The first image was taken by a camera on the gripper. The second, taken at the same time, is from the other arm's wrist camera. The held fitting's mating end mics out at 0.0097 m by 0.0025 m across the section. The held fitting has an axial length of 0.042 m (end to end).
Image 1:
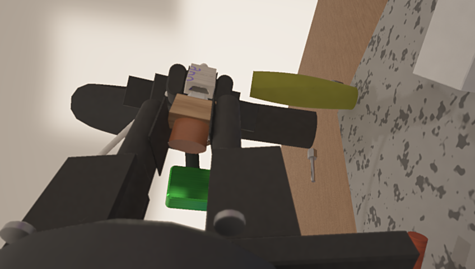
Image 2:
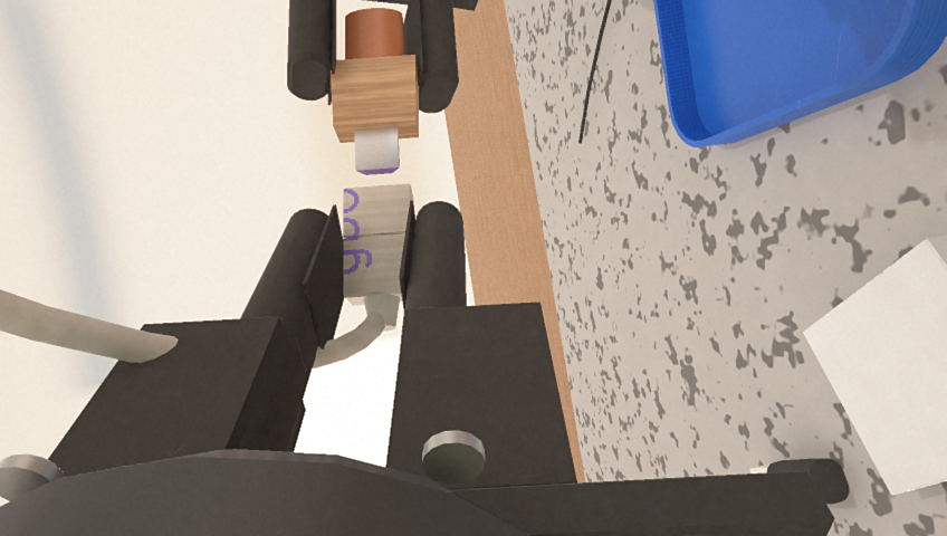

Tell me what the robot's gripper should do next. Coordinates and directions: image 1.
It's lined up and straight, so slide it straight in.
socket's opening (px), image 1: (199, 90)
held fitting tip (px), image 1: (198, 94)
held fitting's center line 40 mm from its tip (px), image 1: (188, 143)
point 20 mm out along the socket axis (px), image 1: (195, 109)
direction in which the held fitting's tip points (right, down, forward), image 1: [-0.02, -0.56, 0.83]
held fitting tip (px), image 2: (378, 171)
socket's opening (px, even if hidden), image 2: (379, 192)
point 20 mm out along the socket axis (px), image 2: (376, 112)
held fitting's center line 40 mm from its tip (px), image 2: (374, 23)
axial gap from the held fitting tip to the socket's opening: 4.9 mm
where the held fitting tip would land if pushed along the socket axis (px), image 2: (378, 192)
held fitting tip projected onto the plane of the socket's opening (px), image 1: (199, 90)
